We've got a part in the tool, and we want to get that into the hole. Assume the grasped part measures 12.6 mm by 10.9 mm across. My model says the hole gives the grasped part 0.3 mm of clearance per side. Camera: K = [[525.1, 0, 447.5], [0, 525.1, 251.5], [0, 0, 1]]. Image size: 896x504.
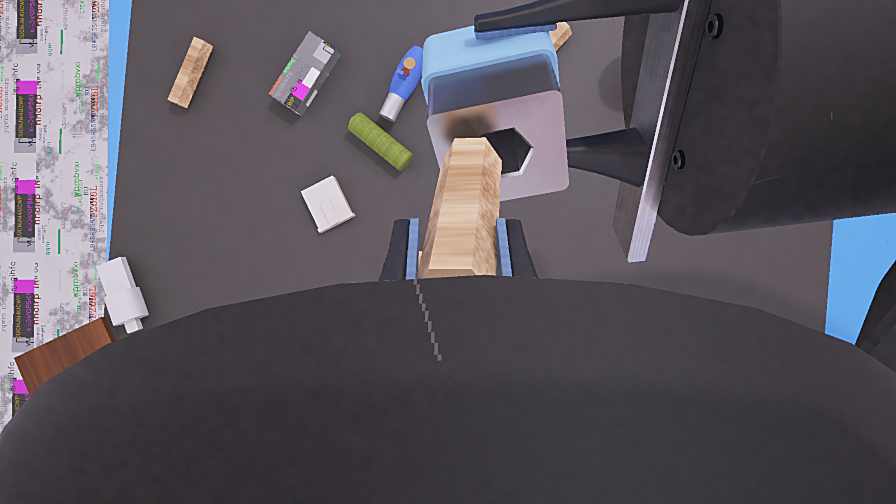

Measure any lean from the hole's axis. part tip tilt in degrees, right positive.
6
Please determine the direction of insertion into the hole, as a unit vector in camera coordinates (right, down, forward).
[-0.01, -0.72, 0.70]
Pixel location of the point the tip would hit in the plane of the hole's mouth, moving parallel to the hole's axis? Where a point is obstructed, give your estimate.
x=470, y=147
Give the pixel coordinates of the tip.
x=471, y=161
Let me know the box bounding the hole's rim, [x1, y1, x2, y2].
[473, 130, 530, 177]
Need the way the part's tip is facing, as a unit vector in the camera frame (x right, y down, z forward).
[0.10, -0.64, 0.76]
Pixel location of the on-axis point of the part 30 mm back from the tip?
x=458, y=253
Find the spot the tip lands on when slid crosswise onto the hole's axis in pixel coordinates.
x=503, y=169
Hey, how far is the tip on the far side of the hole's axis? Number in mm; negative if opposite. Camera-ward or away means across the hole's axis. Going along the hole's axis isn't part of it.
-3.0
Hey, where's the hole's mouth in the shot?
x=501, y=155
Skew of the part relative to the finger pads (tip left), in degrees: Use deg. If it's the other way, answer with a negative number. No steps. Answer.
-6
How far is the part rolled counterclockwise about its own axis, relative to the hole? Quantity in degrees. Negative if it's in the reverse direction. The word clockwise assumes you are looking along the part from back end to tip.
-7
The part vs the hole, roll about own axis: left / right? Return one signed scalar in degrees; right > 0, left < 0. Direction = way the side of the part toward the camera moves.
7
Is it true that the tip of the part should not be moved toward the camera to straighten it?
No
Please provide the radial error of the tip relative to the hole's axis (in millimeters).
7.2 mm
